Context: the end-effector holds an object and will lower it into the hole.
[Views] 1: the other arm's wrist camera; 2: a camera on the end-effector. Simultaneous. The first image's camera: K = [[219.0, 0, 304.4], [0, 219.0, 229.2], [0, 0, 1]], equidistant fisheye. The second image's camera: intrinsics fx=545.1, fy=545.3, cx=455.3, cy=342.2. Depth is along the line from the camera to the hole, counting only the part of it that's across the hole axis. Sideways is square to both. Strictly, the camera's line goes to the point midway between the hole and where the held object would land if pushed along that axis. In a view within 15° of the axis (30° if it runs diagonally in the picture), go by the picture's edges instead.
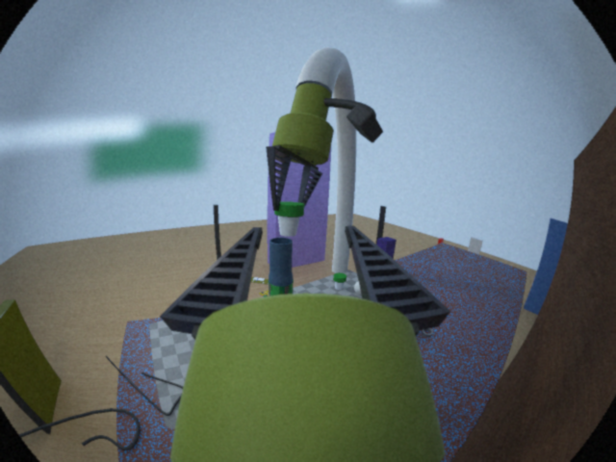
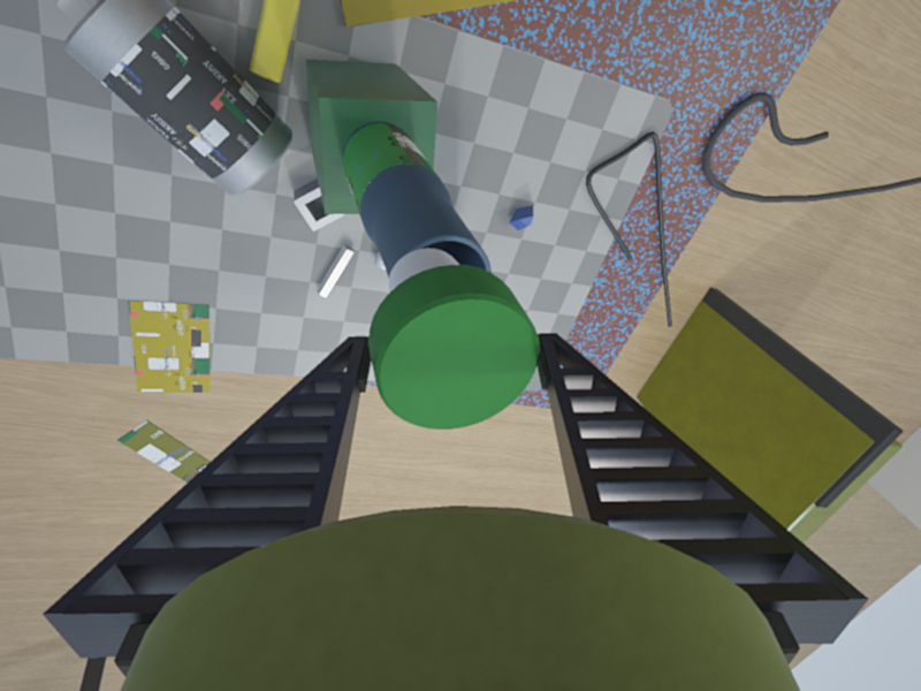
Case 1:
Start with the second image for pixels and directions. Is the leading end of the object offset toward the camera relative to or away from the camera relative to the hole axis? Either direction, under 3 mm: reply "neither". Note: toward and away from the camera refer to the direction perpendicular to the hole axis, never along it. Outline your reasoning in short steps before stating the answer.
The second image: tip at (425, 282), hole at (443, 282)
The first image: tip at (288, 234), hole at (281, 240)
Let g be the gap along the axis, d the offset away from the second image's camera, and s the offset to the right in the second image
s ≈ -5.2 mm
In the second image it looks -2.6 mm out along the axis: 0.54 g + 0.84 d + 0.02 s = -2.6
In the first image it looks 8.9 mm out along the axis: 0.95 g + 0.11 d - 0.29 s = 8.9
Solving: g = 8.8 mm, d = -8.6 mm
Final answer: Toward

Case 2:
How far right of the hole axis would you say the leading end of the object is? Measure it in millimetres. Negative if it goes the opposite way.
-5.2

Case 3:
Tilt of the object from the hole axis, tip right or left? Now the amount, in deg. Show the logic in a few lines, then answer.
Tip at (425, 282)
30 mm back along its center line: (447, 337)
If it were straight, that would be at (451, 337)
The difference has a component of 2.9 px left
At about 3.87 px/mm, that's 2.9 / 3.87 = 0.7 mm
Its tail end leans asin(0.7 / 30) = 1° that way, so its tip points right
Final answer: 1° right
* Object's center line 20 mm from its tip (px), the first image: (288, 220)
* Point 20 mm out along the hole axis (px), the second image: (460, 314)
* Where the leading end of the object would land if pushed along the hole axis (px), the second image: (418, 268)
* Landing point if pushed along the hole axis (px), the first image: (288, 240)

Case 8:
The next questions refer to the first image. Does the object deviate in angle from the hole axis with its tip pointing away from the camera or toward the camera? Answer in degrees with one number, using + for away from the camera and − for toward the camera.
-1
